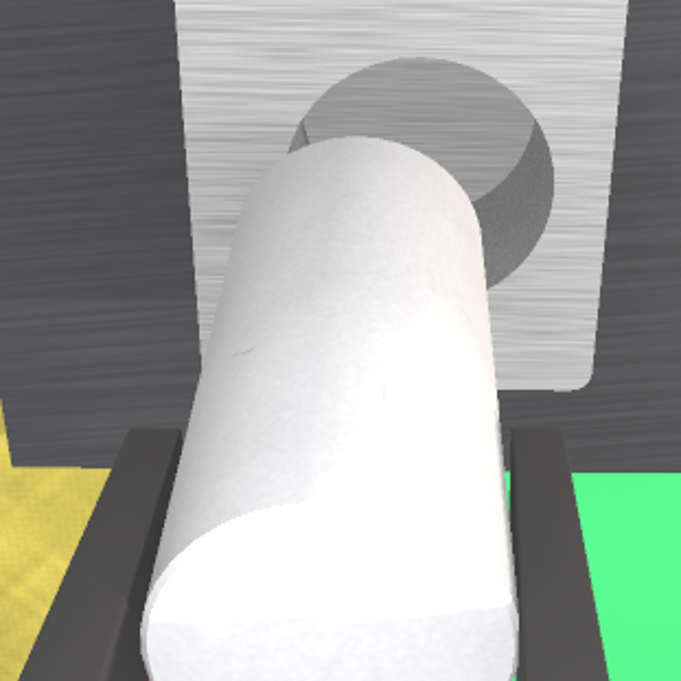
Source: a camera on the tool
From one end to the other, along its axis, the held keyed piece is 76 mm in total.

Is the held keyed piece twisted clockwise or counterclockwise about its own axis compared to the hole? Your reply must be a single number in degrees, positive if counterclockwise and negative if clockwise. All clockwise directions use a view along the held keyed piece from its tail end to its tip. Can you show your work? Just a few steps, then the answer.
Across its tip, its midline runs from [241, 250] to [476, 246]
Matched to the hole, that would run from [241, 246] to [476, 250]
So it's rolled about 2° counterclockwise
=> 2
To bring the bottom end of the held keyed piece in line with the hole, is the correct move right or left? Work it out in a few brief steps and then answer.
Tip at [359, 248], hole at [419, 188]
Gap along the axis ≈ 8.2 mm
Pushed straight in, it lands at [361, 223]
Its miss has a component of 57.0 px left
Scale that way ≈ 7.06 px/mm
Offset = 57.0 / 7.06 = 8.1 mm
=> Right
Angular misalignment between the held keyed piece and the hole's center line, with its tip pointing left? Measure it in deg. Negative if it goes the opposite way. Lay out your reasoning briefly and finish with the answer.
Tip at [359, 248]
50 mm back along its center line: [344, 474]
If it were straight, that would be at [341, 459]
The difference has a component of 2.7 px right
At about 9.55 px/mm, that's 2.7 / 9.55 = 0.3 mm
Its tail end leans asin(0.3 / 50) = 0° that way
=> 0
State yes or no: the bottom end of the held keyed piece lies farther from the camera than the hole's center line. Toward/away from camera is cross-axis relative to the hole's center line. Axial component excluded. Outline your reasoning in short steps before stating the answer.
Tip at [359, 248], hole at [419, 188]
Gap along the axis ≈ 8.2 mm
Pushed straight in, it lands at [361, 223]
Its miss has a component of 37.6 px farther from the camera
Scale that way ≈ 6.44 px/mm
Offset = 37.6 / 6.44 = 5.8 mm
=> Yes
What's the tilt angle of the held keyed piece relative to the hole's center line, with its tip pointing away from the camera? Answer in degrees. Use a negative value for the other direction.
-2
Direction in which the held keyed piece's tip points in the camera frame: [-0.04, -0.53, 0.85]
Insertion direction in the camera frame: [-0.03, -0.50, 0.87]
